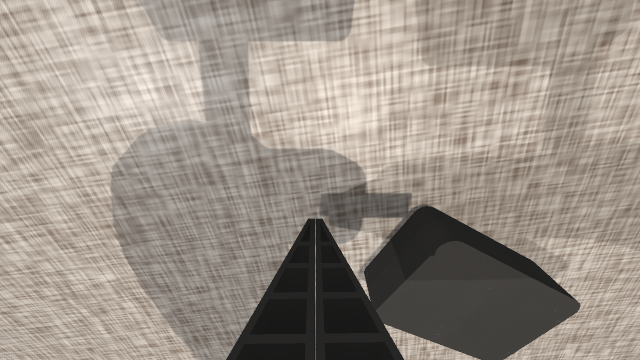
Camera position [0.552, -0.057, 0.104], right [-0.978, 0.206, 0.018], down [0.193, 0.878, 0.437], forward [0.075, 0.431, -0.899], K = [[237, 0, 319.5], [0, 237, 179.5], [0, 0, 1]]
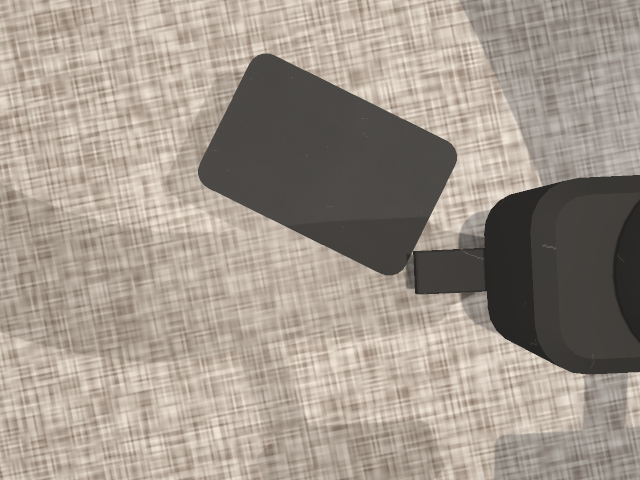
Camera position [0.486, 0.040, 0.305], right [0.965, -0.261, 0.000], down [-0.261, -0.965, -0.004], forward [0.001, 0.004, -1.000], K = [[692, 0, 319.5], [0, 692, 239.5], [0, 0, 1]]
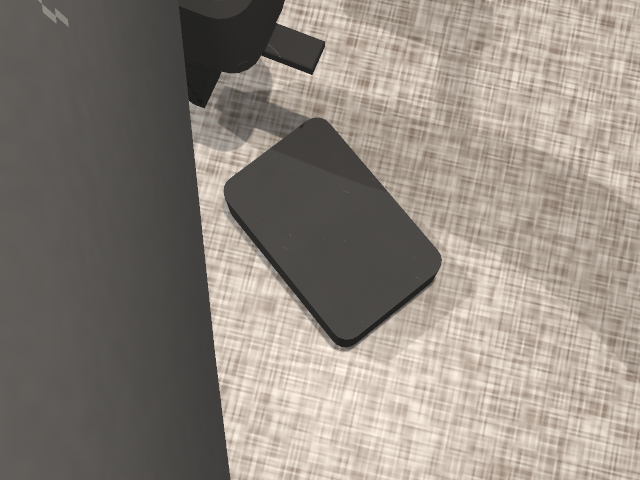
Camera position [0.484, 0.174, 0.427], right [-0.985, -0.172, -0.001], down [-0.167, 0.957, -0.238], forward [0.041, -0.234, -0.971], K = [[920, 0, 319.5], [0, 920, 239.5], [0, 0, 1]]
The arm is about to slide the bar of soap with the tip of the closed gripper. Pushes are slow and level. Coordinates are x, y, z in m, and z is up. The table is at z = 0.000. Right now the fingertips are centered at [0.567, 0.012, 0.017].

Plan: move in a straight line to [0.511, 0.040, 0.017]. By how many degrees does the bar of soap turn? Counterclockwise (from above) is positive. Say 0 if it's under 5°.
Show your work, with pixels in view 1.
The push goes from [315, 234] to [440, 257].
In view 1, it goes mostly right.
The center of mass is at [462, 289]. Projected to the push's height, it's at [465, 294].
The push's line passes above the center of mass.
Pushing right, above the center of mass, turns it clockwise.
Answer: -8
